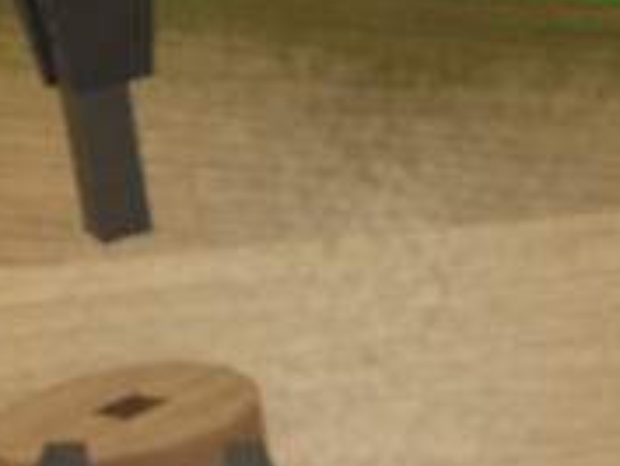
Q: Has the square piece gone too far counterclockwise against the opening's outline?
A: No
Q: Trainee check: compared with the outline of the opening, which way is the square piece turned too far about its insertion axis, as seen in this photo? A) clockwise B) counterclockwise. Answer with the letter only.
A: A
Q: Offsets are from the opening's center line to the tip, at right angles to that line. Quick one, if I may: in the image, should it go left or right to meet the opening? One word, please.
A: left
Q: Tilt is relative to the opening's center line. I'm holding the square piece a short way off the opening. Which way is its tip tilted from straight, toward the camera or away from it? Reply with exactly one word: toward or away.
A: away
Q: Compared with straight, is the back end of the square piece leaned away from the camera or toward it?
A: Toward the camera
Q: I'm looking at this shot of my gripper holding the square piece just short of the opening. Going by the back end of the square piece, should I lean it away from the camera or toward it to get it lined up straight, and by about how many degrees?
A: Away from the camera, 7°
